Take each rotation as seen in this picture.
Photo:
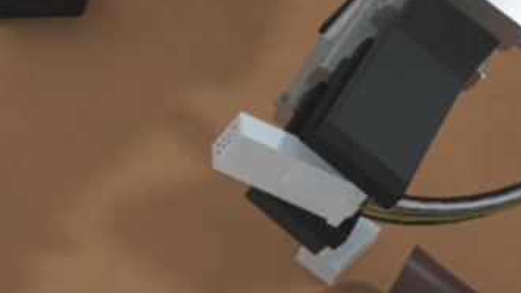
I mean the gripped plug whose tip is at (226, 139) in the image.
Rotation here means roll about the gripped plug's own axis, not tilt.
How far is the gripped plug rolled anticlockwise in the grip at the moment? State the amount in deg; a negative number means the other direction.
7

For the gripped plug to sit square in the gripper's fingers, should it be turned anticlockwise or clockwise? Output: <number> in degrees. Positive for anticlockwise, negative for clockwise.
-7
